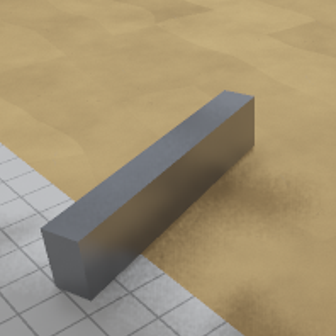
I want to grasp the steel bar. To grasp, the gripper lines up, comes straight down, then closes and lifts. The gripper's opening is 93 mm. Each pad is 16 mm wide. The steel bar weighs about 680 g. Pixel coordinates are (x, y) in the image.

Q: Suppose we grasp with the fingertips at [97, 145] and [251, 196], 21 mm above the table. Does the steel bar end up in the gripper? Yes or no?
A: Yes
